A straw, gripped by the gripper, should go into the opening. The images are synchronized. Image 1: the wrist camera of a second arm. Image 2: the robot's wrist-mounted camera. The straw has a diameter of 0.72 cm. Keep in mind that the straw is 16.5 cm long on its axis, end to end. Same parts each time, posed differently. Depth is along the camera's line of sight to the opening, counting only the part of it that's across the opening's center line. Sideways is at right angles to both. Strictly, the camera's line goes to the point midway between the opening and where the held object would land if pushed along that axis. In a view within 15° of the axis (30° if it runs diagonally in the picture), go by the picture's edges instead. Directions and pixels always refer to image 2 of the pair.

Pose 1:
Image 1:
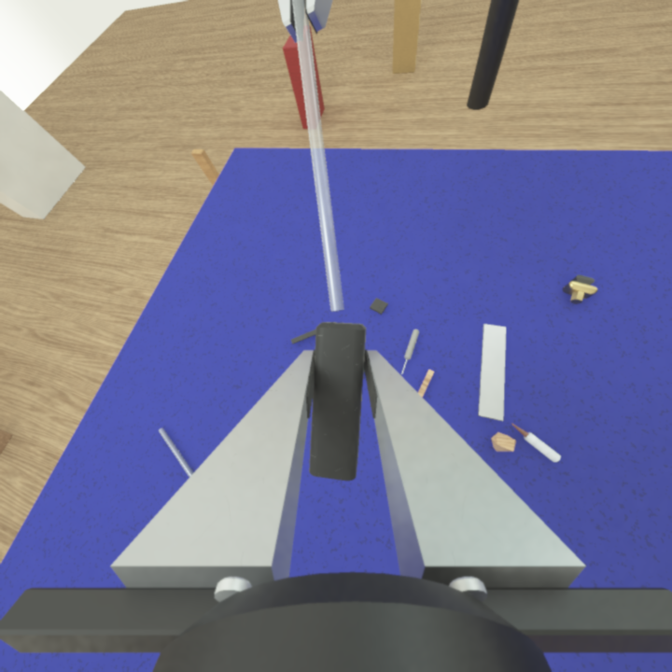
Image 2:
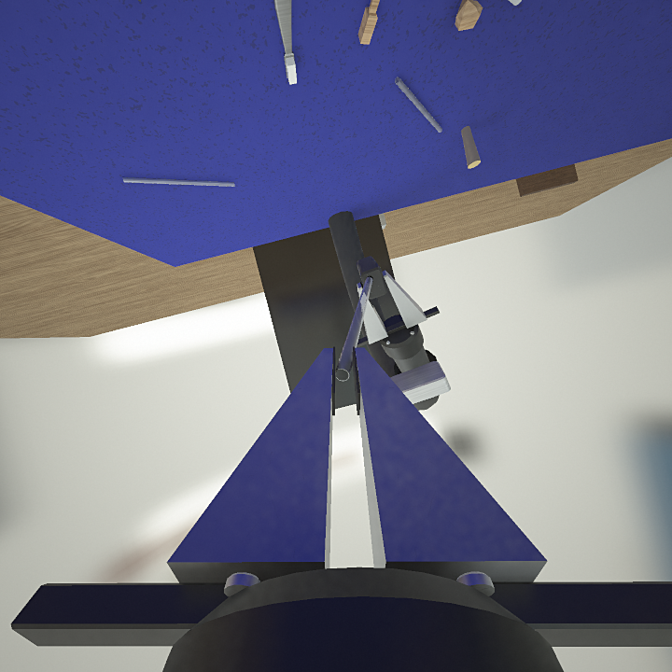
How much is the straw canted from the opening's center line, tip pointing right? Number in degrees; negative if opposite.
10
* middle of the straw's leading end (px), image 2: [369, 280]
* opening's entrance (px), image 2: [369, 279]
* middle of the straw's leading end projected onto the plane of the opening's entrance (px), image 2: [368, 278]
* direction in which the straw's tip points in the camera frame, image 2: [0.19, -0.46, 0.87]

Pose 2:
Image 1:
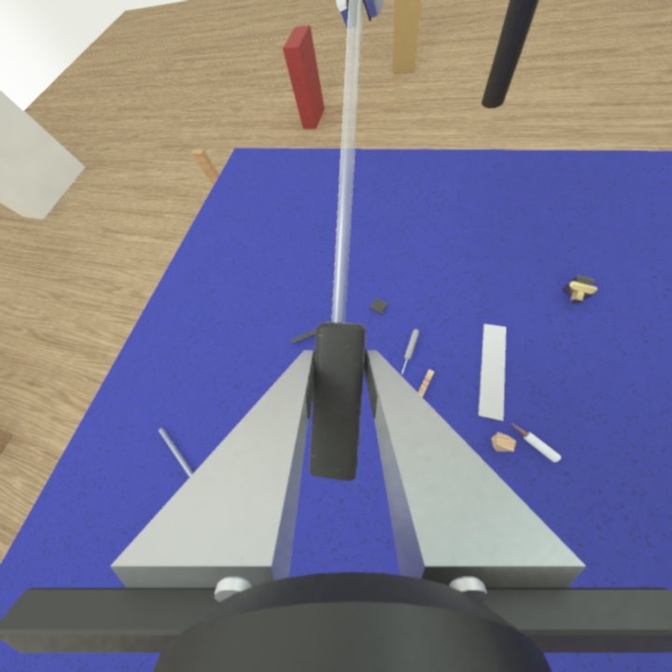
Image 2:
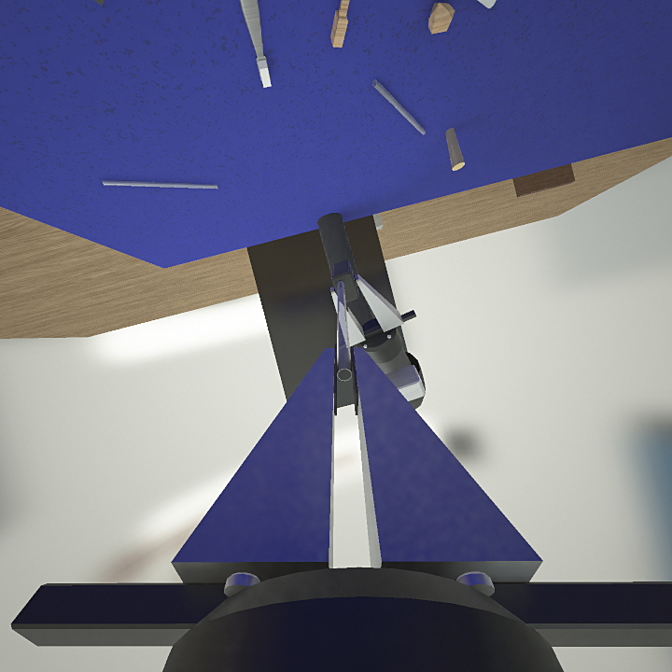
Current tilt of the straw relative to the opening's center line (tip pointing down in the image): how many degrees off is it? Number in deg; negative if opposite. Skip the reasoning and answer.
0
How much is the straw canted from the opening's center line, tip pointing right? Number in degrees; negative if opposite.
0
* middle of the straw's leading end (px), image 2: [340, 283]
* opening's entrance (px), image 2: [340, 283]
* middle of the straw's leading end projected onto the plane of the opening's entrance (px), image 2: [340, 283]
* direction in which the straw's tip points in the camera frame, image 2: [0.01, -0.44, 0.90]

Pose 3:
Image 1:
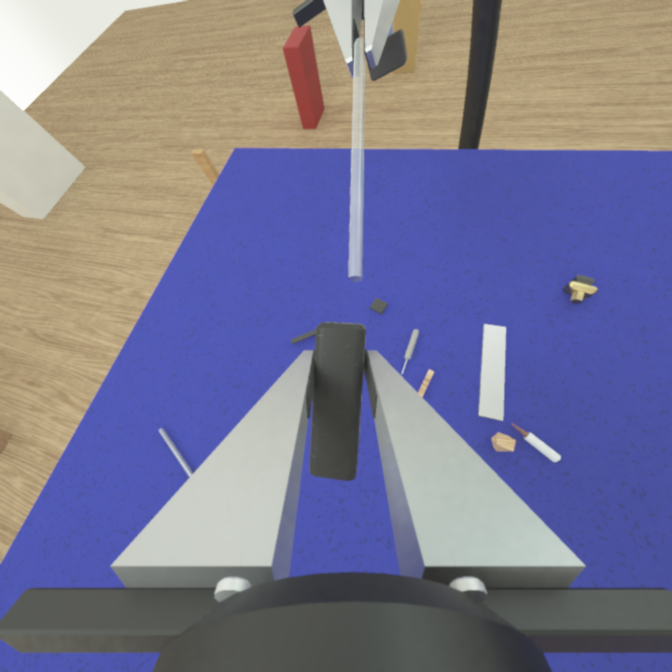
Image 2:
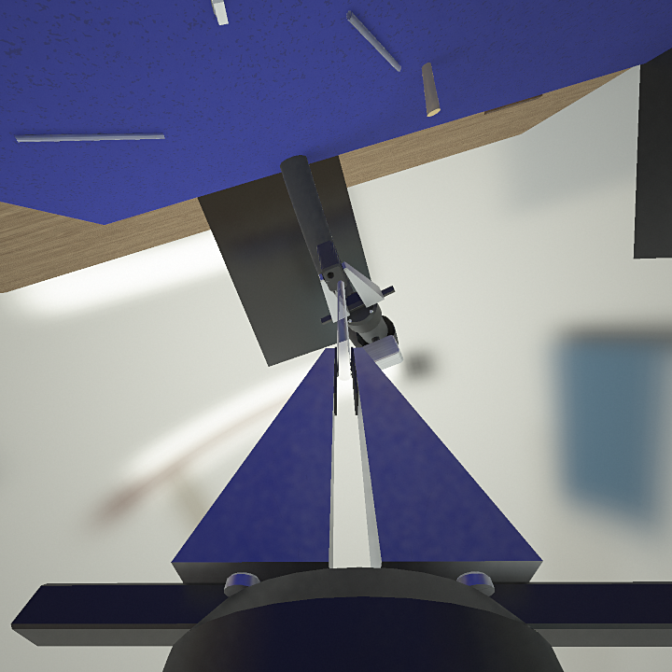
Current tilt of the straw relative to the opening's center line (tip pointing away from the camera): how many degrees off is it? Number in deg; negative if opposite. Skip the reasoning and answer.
16
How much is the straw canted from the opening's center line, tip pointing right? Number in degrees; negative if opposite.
4
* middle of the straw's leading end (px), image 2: [340, 283]
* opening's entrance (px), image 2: [330, 275]
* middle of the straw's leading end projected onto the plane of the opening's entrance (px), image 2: [337, 273]
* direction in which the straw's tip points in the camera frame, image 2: [0.01, -0.44, 0.90]
